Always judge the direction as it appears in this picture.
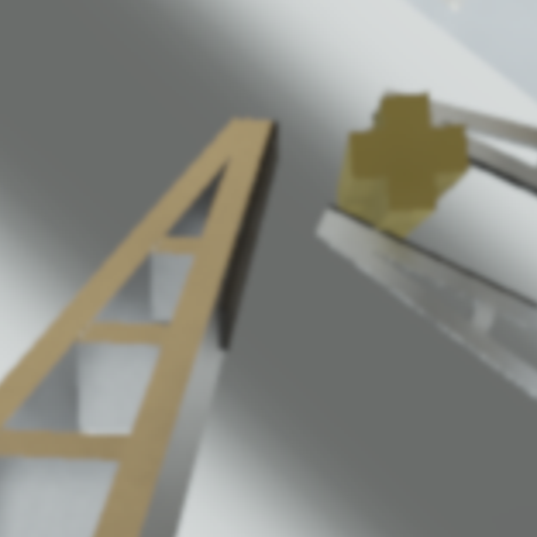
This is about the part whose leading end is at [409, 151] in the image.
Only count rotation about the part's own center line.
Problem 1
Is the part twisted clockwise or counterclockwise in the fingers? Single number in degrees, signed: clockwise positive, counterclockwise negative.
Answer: -29
